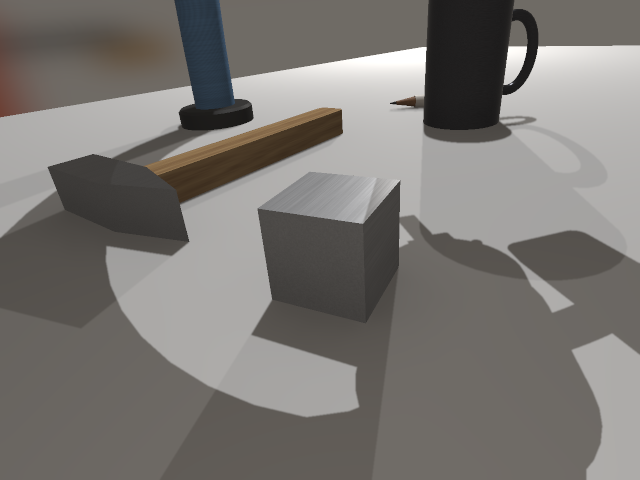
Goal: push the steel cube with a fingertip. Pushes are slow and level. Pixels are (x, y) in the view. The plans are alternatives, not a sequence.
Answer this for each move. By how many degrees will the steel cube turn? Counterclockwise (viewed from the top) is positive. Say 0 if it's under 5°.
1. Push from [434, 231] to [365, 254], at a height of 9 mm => -9
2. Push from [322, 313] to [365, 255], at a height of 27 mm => 26
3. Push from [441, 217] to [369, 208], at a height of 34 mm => 25
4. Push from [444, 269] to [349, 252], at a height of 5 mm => 39
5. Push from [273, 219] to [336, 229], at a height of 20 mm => -19
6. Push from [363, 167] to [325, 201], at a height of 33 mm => 17
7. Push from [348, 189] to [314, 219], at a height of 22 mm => 27
